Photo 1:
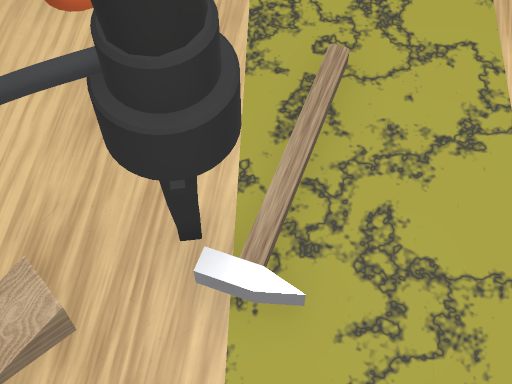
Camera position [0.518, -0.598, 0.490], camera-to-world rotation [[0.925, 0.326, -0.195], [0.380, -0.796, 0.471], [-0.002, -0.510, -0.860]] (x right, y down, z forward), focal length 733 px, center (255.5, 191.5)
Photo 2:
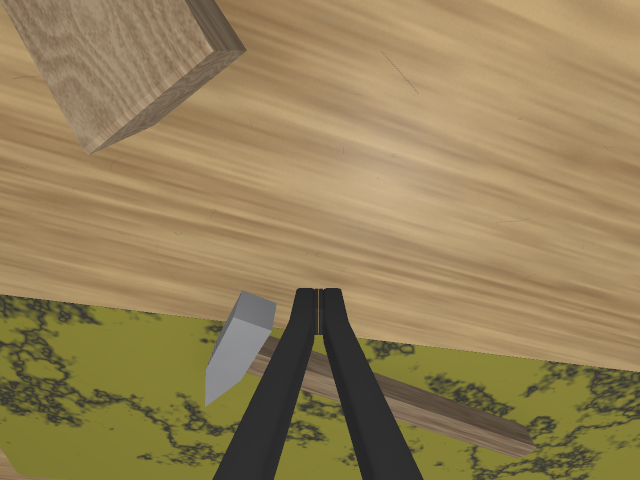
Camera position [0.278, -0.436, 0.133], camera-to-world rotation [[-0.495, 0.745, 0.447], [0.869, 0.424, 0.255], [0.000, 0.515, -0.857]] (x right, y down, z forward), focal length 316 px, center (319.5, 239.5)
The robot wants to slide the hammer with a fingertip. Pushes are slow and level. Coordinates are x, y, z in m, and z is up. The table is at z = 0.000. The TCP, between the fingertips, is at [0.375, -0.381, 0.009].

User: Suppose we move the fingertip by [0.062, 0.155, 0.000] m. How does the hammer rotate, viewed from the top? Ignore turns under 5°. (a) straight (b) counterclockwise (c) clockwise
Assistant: c

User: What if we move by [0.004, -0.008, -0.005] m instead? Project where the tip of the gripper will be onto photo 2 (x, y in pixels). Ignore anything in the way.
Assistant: [302, 293]
